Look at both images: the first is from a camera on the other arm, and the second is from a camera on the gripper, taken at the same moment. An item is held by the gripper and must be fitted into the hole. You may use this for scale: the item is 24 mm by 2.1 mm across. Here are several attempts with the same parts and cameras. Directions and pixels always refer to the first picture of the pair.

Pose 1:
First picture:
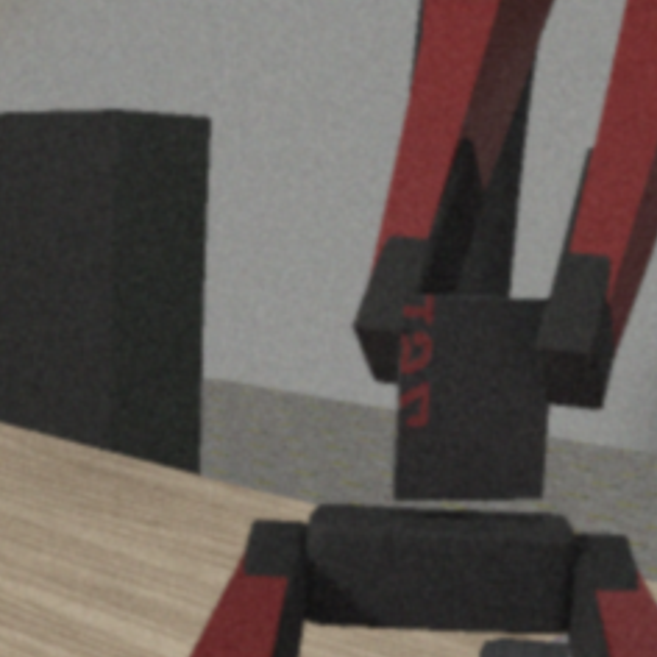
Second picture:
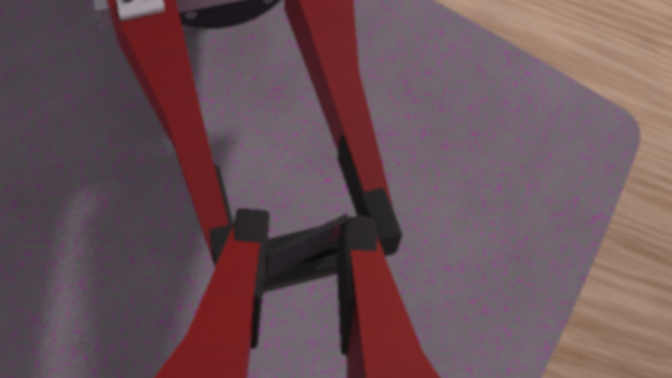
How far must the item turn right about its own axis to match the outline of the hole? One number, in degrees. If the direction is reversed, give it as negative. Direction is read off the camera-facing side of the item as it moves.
-12

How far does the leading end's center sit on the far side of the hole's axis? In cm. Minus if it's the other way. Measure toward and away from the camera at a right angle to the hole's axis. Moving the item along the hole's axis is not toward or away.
0.00

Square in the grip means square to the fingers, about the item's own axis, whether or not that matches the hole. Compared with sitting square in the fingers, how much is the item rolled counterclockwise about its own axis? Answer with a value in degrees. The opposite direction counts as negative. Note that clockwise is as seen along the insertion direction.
30

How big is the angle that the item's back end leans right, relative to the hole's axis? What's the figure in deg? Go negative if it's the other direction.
0

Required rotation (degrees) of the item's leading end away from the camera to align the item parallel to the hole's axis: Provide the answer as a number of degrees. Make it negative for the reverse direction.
-1

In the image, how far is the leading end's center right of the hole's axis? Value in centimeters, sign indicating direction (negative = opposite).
0.02

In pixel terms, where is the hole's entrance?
[465, 517]

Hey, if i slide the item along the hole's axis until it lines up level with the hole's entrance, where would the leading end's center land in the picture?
[467, 517]

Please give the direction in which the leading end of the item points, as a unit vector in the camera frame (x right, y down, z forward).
[-0.05, 0.99, 0.13]

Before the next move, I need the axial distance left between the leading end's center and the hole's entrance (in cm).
0.29 cm

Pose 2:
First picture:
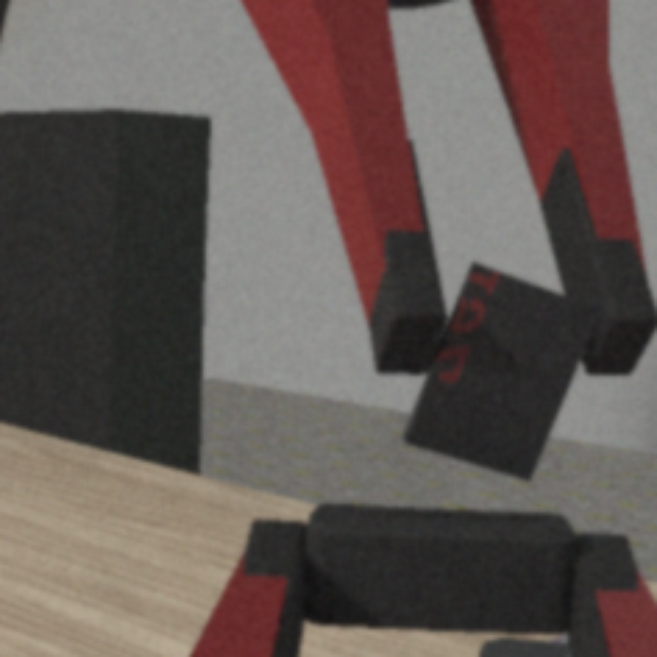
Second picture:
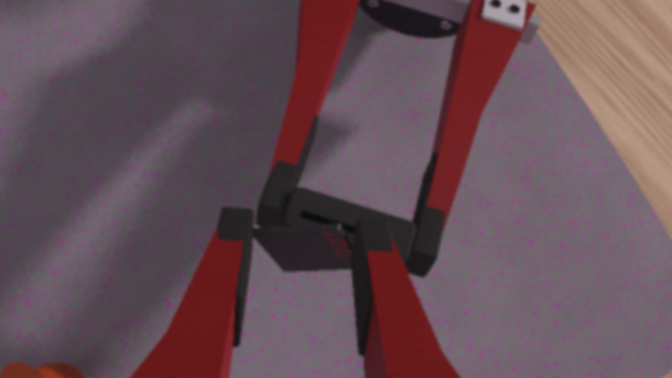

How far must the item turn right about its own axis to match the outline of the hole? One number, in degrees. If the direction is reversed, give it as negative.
-16

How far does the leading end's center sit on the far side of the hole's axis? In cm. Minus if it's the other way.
1.59

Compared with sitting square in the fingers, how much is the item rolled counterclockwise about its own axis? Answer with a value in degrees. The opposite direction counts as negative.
1

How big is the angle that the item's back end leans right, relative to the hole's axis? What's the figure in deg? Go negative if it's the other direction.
19

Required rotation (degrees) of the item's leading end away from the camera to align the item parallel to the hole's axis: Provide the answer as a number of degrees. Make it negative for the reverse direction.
0

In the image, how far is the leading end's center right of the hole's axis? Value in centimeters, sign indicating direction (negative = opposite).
-0.04

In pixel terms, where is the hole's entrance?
[465, 517]

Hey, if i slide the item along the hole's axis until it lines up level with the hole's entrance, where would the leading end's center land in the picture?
[464, 492]

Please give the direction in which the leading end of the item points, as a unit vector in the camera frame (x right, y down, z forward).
[-0.37, 0.92, 0.11]

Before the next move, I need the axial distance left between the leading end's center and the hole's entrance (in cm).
0.54 cm

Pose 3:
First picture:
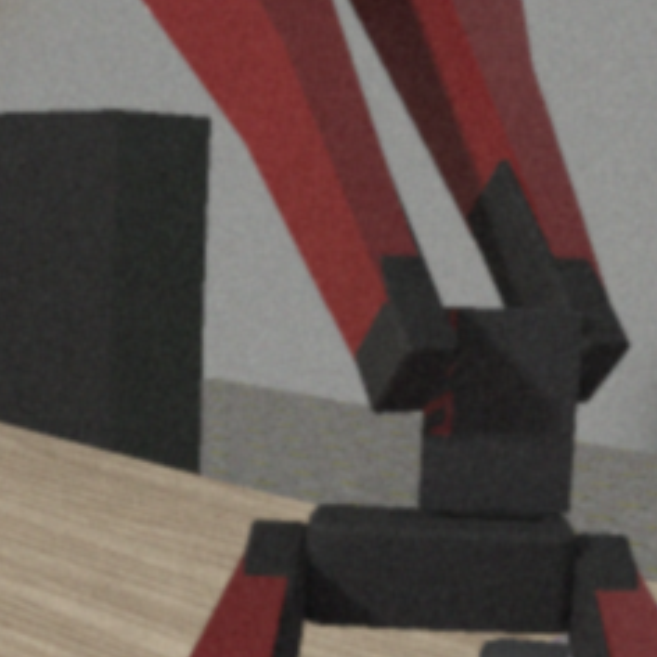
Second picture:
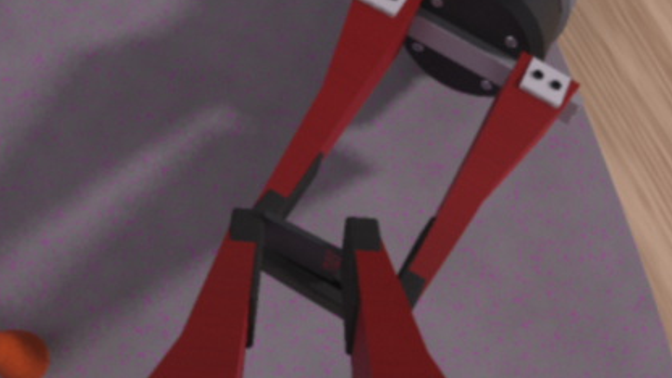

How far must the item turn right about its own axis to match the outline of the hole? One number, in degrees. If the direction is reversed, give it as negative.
-3

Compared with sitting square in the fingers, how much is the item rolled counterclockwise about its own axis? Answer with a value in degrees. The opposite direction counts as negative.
-24

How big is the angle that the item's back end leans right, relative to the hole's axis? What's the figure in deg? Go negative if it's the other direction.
0

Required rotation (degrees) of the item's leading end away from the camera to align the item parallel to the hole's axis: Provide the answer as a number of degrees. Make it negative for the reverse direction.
0

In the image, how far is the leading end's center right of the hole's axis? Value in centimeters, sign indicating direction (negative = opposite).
0.43

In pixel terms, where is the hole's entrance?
[465, 517]

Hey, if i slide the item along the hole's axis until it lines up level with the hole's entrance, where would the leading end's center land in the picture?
[493, 518]

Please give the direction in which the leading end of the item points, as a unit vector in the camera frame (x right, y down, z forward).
[-0.05, 0.99, 0.10]

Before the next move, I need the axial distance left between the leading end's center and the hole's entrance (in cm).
0.12 cm
